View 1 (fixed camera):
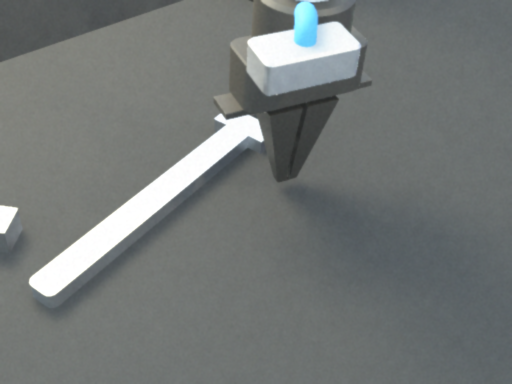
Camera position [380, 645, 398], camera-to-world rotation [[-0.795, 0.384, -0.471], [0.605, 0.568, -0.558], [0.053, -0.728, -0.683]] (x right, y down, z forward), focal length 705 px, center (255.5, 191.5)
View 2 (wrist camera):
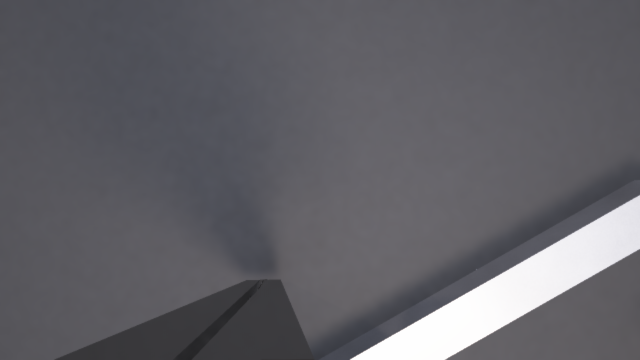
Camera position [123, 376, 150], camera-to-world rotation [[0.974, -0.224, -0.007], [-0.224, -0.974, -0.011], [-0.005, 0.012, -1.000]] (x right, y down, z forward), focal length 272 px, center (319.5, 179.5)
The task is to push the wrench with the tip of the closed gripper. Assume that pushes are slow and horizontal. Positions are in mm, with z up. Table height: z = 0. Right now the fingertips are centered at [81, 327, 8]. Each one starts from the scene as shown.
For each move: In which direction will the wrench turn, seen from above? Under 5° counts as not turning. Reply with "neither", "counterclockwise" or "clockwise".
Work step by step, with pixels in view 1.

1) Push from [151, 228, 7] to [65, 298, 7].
Center of mass: [183, 179]
Path: [149, 144] to [278, 153]
Looking along the push, its line passes 41 mm left of the center of mass.
Pushing on the left turns it clockwise.
Answer: clockwise

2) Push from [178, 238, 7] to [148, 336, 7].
Center of mass: [183, 179]
Path: [128, 163] to [225, 217]
Looking along the push, its line passes 13 mm right of the center of mass.
Pushing on the right turns it counterclockwise.
Answer: counterclockwise

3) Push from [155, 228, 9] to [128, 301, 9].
Center of mass: [183, 179]
Path: [145, 145] to [220, 180]
Looking along the push, its line passes 14 mm left of the center of mass.
Pushing on the left turns it clockwise.
Answer: clockwise
